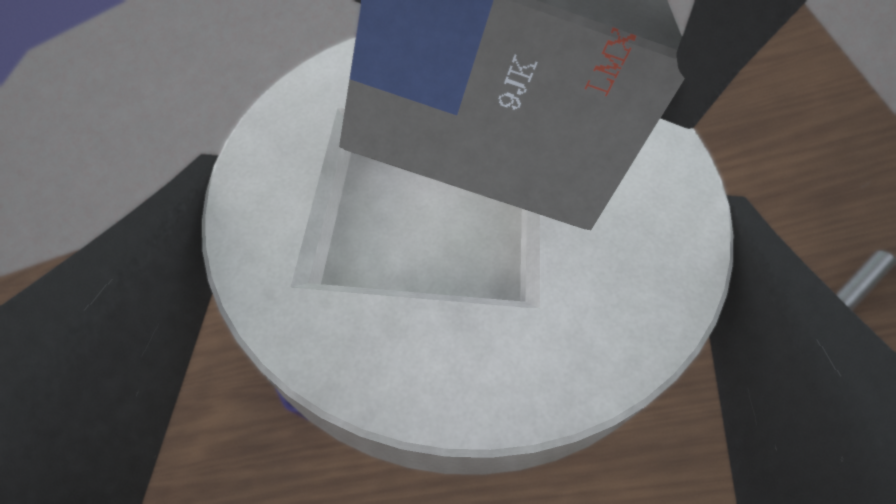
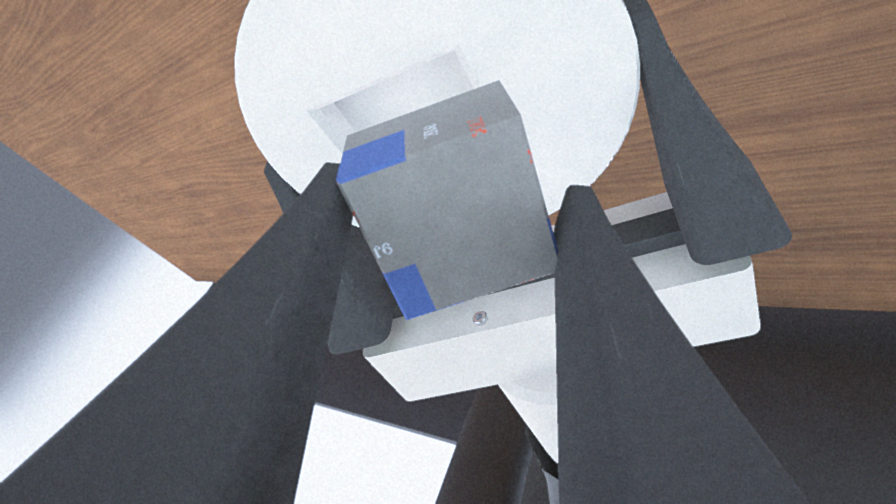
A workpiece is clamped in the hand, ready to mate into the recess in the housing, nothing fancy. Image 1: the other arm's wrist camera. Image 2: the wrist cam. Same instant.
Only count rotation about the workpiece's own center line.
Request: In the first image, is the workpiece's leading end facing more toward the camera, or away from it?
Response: Away

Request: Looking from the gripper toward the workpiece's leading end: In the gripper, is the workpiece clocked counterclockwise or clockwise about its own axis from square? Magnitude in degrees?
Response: Counterclockwise, 23 deg
